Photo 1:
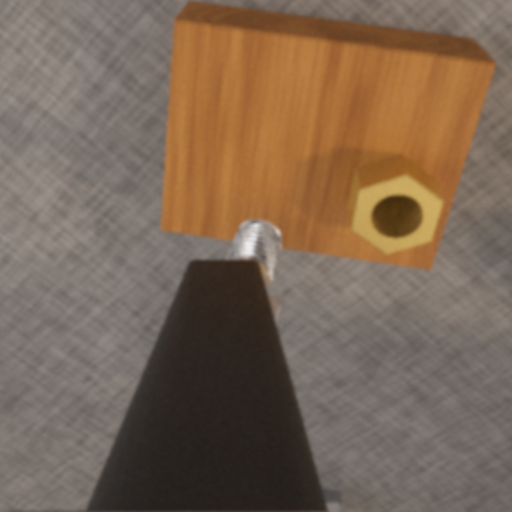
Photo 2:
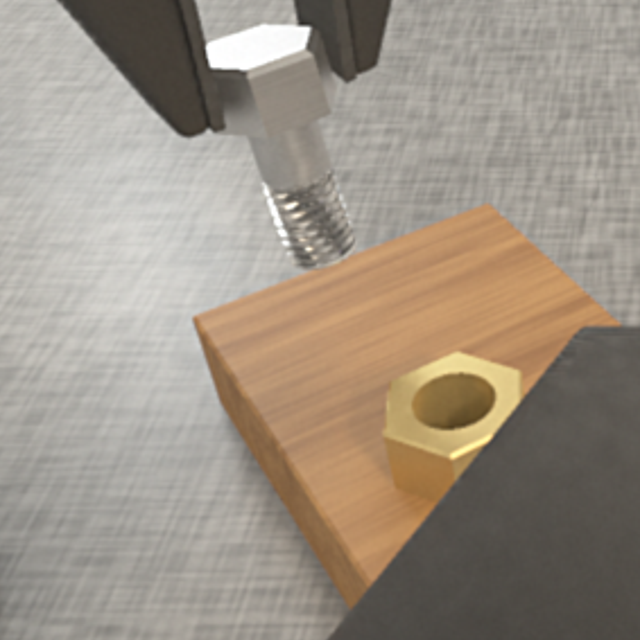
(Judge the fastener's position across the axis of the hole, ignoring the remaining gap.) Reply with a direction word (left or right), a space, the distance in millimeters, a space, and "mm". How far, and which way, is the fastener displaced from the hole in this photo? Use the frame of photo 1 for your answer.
left 30.0 mm
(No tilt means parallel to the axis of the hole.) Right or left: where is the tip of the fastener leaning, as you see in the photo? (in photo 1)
right
